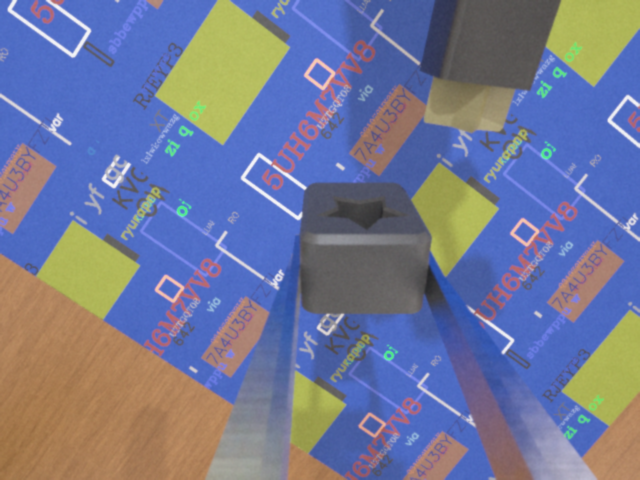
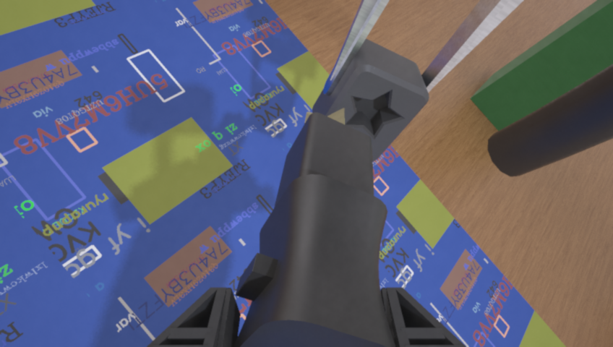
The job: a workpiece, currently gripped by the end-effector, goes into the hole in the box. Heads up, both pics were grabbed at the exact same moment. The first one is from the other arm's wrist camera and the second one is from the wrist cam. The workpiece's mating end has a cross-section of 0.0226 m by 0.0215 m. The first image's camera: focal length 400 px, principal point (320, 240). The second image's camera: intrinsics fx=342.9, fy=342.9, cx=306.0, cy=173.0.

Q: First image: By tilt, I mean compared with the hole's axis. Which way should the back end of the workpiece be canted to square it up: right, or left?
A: It should be canted left.
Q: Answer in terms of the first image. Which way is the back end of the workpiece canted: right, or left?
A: It's canted right.
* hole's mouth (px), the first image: (362, 209)
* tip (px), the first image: (458, 124)
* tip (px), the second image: (329, 129)
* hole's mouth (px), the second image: (372, 115)
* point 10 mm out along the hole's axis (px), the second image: (375, 128)
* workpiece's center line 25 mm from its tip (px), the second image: (324, 174)
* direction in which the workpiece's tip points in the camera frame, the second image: [0.11, -0.68, 0.72]
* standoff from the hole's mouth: 27.8 mm
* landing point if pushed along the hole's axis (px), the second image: (327, 88)
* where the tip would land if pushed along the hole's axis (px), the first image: (444, 214)
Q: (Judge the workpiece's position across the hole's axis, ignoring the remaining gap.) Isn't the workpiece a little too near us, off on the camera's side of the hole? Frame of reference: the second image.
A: Yes
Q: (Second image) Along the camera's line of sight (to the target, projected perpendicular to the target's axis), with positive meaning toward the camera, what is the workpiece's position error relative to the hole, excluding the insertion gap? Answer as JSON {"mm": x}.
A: {"mm": 18.2}
